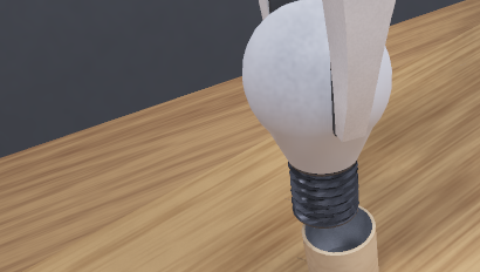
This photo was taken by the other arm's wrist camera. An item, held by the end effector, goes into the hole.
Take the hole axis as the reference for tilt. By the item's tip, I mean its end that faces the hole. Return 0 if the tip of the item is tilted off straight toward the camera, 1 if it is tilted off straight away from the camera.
0
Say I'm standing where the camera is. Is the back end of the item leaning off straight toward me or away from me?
Away
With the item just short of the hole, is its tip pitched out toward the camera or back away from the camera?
Out toward the camera
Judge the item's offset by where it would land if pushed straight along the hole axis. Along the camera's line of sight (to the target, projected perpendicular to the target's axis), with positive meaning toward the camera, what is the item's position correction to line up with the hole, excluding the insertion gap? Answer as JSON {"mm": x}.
{"mm": 1.6}
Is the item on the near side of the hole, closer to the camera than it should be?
No
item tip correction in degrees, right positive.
4
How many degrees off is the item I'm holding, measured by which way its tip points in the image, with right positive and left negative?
-4°
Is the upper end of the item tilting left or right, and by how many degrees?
Right, 4 degrees
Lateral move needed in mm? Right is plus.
3.9 mm
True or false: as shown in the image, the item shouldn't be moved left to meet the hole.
True
